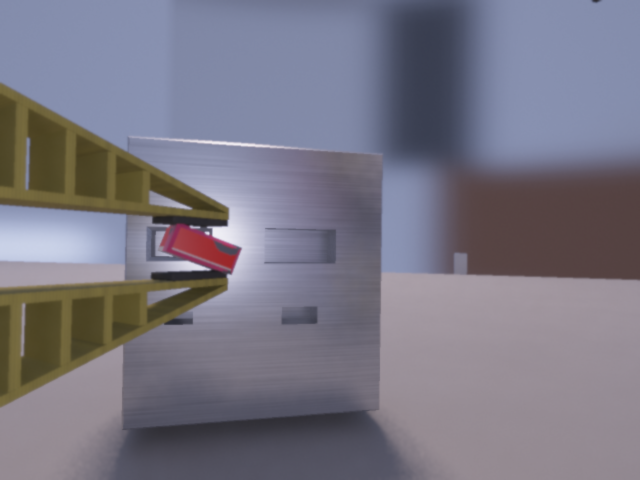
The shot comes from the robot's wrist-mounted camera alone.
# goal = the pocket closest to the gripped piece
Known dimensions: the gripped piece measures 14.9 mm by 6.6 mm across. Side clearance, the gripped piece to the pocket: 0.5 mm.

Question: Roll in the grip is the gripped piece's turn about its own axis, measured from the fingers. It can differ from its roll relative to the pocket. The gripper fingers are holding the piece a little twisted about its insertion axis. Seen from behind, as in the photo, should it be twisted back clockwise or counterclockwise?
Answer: Counterclockwise
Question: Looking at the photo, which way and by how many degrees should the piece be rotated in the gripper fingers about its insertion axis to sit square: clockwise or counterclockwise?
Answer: counterclockwise, 20°
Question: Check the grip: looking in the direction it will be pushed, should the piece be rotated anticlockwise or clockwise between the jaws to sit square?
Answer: It should be rotated anticlockwise between the jaws.
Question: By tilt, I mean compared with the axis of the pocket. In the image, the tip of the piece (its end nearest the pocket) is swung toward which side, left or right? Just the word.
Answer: left
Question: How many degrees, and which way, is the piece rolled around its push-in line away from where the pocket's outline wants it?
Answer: 20° clockwise.
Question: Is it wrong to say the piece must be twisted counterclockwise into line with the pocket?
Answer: No
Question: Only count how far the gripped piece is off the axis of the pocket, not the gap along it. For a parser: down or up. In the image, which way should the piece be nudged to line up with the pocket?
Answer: up
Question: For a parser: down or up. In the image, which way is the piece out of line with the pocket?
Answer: down
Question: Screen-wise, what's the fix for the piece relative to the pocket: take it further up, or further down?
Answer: Take it further up on the screen.
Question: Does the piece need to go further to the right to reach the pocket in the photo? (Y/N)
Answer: N
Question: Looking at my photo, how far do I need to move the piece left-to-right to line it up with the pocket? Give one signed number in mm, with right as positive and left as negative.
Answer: -3.2 mm
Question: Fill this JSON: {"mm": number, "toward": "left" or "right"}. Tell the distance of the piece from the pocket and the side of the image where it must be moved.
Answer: {"mm": 3.2, "toward": "left"}
